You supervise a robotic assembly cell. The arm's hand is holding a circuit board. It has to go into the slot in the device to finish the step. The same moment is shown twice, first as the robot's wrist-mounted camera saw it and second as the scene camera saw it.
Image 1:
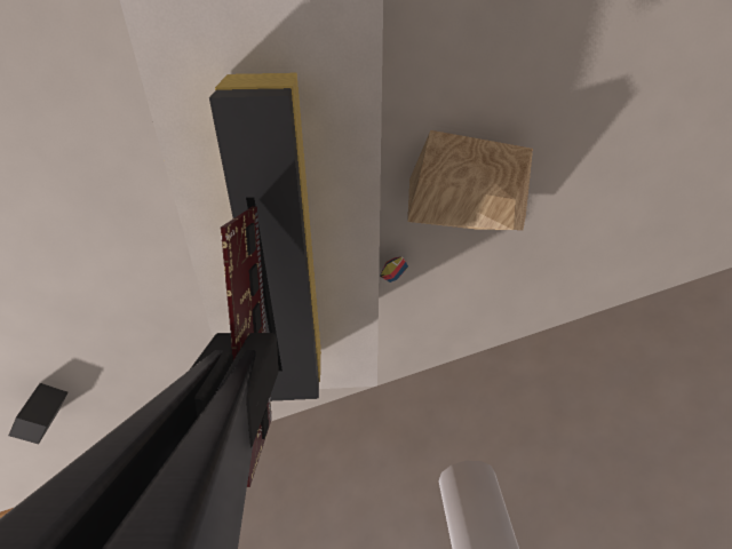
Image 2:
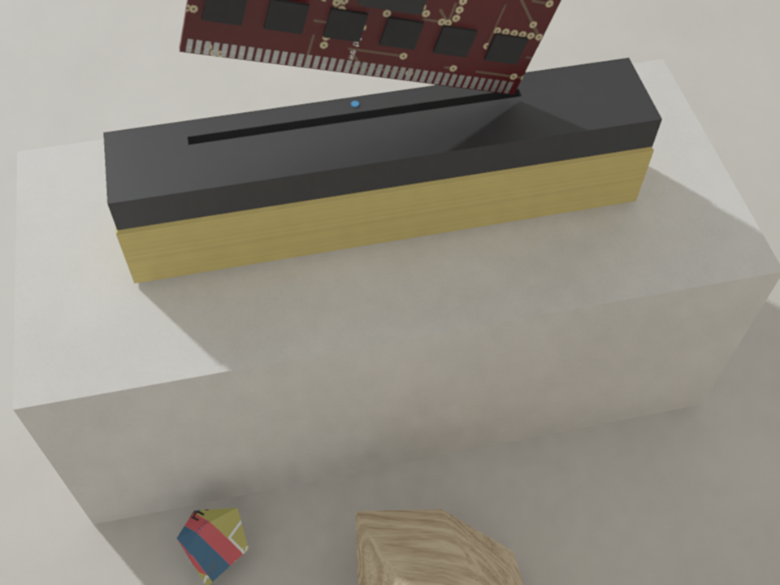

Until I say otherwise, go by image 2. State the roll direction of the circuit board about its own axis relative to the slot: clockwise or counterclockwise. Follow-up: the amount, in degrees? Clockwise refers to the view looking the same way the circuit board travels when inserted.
clockwise, 1 degree

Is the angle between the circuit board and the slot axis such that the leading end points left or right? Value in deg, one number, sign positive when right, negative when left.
-17

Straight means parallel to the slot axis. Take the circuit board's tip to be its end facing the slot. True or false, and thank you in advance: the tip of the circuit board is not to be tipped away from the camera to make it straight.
False

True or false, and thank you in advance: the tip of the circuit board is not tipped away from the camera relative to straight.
True

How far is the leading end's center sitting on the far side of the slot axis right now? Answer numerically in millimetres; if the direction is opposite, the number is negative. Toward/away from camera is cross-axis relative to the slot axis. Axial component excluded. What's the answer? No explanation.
-0.4
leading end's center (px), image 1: (263, 320)
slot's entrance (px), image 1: (266, 296)
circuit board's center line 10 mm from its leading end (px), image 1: (257, 331)
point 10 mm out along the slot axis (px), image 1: (263, 312)
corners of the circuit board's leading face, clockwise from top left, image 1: (253, 212), (257, 212), (271, 414), (267, 414)
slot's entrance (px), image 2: (358, 116)
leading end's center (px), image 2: (357, 73)
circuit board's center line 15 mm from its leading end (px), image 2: (375, 21)
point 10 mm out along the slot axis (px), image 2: (357, 87)
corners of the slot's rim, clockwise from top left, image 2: (190, 136), (516, 89), (519, 96), (191, 144)
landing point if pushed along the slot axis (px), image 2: (358, 117)
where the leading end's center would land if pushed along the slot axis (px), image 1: (267, 296)

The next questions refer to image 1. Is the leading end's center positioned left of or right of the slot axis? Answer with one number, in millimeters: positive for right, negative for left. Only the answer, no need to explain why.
0.4

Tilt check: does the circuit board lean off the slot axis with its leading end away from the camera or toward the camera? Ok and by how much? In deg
away, 16 degrees

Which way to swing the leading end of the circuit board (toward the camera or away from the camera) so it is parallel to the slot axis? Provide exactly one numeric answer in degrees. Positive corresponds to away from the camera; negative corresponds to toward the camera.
-16
